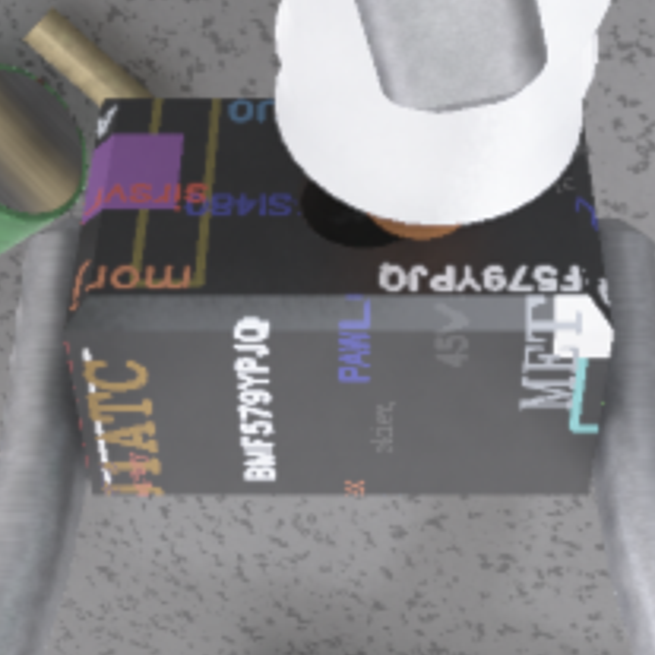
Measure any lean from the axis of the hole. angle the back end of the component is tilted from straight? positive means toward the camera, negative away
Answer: +7°

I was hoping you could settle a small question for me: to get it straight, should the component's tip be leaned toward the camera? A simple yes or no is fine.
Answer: Yes

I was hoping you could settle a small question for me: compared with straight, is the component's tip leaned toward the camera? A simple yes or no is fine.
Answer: No

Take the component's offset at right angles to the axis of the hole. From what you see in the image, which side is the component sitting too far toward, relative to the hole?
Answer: The right

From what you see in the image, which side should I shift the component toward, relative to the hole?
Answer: The left

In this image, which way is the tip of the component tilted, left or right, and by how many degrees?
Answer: Left, 3 degrees
